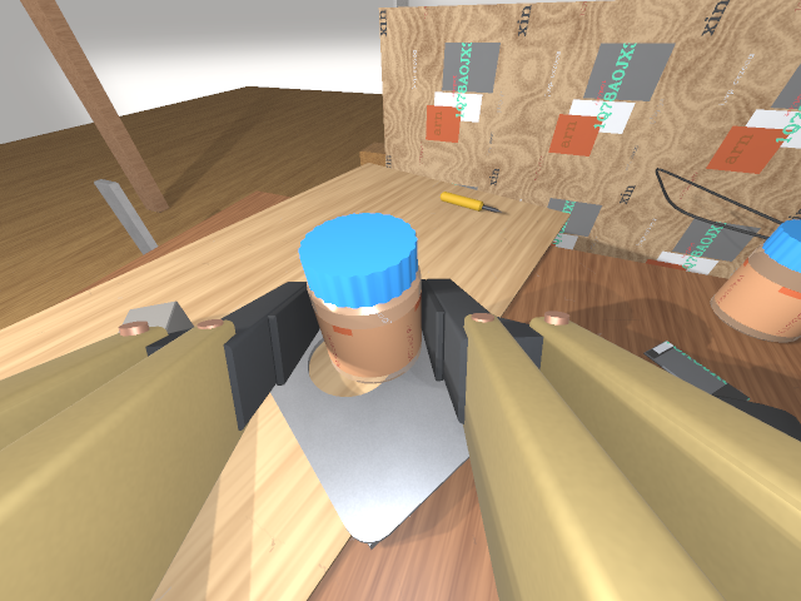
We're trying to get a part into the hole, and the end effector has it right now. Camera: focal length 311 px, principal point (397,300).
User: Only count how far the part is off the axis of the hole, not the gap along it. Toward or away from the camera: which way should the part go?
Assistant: Away from the camera
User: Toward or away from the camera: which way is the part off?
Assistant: Toward the camera
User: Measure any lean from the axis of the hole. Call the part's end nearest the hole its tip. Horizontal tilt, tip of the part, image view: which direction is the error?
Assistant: Right
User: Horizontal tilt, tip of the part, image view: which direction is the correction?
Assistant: Left
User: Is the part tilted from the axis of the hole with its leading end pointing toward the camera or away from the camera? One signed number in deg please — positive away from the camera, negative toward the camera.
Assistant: -1
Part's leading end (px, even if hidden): (376,346)
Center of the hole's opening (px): (351,358)
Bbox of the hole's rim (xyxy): [307, 326, 394, 396]
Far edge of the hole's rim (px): (347,327)
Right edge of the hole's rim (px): (393,350)
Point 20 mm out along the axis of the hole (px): (345,330)
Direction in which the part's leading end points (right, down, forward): [0.06, 0.74, 0.68]
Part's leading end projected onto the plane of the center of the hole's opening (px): (378,370)
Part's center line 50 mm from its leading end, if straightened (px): (365,248)
